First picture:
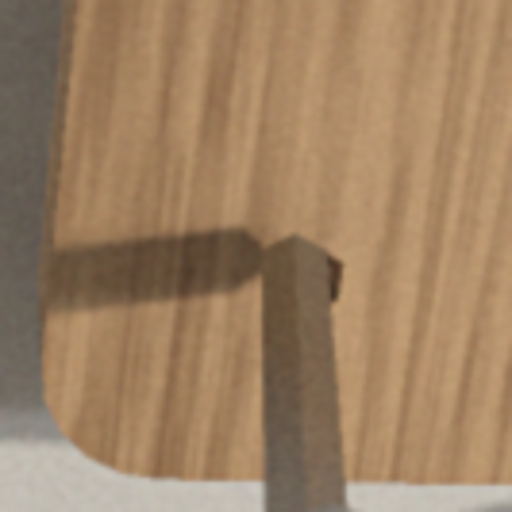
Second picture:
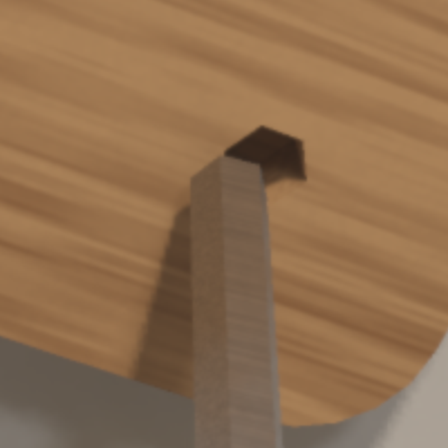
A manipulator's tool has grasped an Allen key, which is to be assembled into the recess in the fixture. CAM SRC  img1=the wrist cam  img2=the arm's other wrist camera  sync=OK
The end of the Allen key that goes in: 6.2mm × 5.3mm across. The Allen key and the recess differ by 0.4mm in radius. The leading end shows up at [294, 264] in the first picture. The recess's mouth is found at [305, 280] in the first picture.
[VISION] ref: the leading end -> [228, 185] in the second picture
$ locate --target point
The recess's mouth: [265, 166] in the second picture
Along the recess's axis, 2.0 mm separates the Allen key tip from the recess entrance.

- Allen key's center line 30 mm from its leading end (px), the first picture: [303, 477]
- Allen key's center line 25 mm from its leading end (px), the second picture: [237, 394]
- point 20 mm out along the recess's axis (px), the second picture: [298, 297]
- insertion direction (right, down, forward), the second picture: [-0.08, -0.54, 0.84]
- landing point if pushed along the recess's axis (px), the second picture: [225, 173]
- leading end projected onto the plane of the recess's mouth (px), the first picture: [290, 252]
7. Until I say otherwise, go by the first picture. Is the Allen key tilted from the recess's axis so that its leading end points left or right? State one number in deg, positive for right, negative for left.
+7
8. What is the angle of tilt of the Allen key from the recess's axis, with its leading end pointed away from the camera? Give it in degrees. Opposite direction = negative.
+4
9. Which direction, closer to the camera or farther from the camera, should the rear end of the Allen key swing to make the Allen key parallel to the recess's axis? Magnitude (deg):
farther, 4°
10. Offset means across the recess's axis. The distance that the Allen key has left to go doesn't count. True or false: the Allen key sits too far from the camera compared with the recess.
False
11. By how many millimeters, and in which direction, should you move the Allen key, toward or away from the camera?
3 mm away from the camera
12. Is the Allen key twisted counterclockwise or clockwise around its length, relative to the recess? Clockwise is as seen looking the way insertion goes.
counterclockwise
